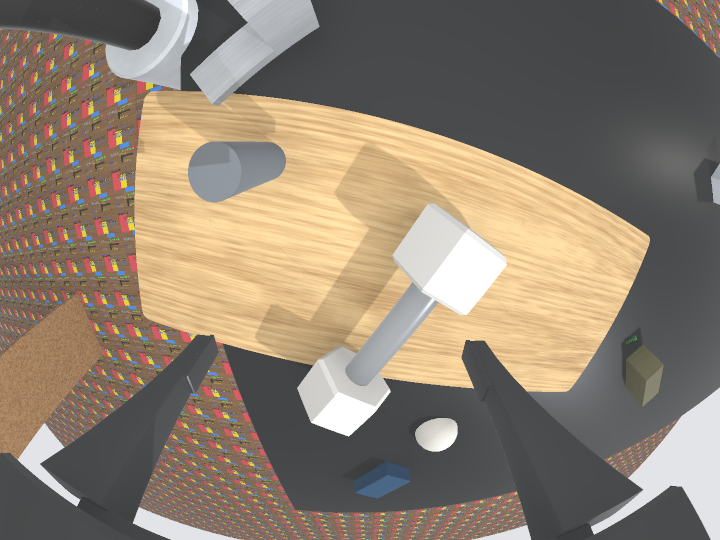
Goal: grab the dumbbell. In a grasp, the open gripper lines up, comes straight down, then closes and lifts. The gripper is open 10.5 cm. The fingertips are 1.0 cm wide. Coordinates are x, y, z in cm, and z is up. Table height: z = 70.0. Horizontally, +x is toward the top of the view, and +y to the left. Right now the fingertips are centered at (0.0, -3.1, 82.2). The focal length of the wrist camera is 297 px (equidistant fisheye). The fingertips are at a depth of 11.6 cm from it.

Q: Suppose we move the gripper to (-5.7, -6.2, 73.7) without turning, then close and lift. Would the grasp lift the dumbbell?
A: No

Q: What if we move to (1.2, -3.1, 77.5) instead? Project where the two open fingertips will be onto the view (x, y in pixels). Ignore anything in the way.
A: (246, 274) and (440, 276)

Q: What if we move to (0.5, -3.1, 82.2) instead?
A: (214, 335) and (465, 340)

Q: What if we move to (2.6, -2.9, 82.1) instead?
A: (199, 289) and (469, 293)

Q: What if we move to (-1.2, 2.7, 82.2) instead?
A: (132, 351) and (325, 373)

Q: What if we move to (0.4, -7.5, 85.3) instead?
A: (304, 400) and (586, 377)

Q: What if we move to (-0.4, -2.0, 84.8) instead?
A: (173, 388) and (453, 404)

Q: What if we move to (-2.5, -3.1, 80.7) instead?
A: (240, 365) and (445, 369)
